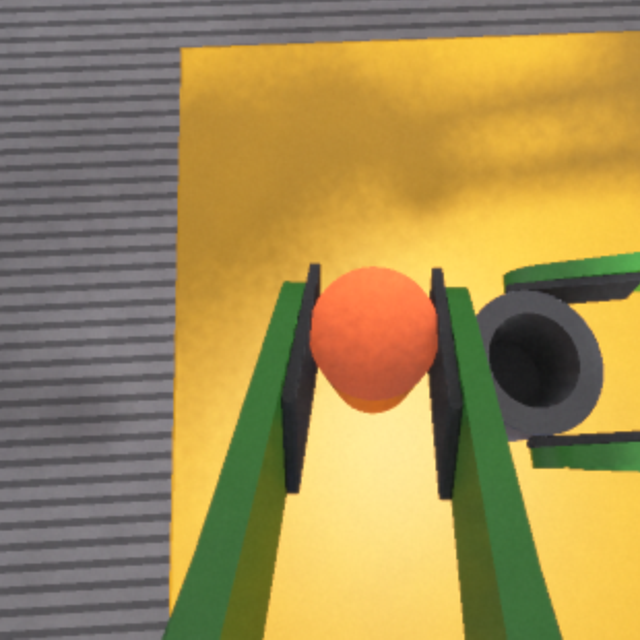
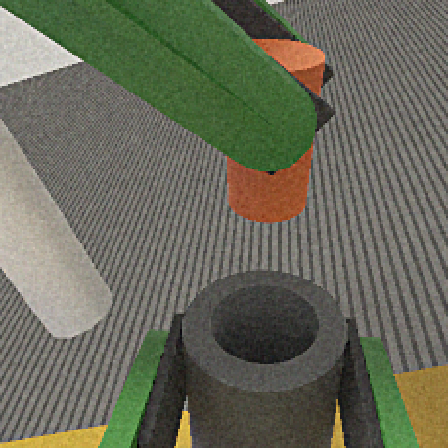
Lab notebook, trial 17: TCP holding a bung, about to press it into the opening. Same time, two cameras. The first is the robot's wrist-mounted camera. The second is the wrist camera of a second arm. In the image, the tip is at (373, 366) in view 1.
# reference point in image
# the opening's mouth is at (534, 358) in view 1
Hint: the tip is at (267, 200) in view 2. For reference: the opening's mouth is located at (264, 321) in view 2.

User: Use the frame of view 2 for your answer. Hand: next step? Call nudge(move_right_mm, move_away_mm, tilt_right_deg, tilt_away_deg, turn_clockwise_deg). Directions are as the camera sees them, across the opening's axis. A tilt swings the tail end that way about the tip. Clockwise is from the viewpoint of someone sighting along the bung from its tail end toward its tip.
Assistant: nudge(0.4, -37.6, -1, 1, 0)
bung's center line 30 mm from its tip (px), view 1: (373, 338)
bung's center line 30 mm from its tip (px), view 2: (272, 86)
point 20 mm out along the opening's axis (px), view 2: (267, 239)
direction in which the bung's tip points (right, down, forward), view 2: [-0.04, 0.84, 0.55]
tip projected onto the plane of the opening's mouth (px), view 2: (266, 214)
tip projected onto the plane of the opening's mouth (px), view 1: (373, 368)

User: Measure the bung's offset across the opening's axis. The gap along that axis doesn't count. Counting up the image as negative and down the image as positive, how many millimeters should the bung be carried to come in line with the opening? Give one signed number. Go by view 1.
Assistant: -2 mm

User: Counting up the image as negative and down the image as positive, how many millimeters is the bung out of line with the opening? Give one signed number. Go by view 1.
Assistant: +2 mm
